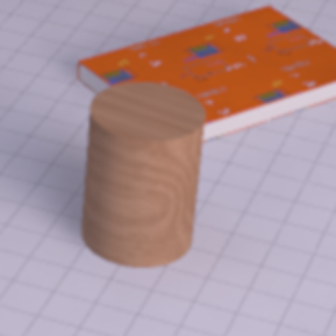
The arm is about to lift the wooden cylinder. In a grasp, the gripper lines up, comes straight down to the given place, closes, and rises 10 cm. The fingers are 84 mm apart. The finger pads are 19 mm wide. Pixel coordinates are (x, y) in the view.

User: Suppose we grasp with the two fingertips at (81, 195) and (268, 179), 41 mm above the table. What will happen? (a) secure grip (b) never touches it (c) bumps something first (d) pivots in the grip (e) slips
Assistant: e
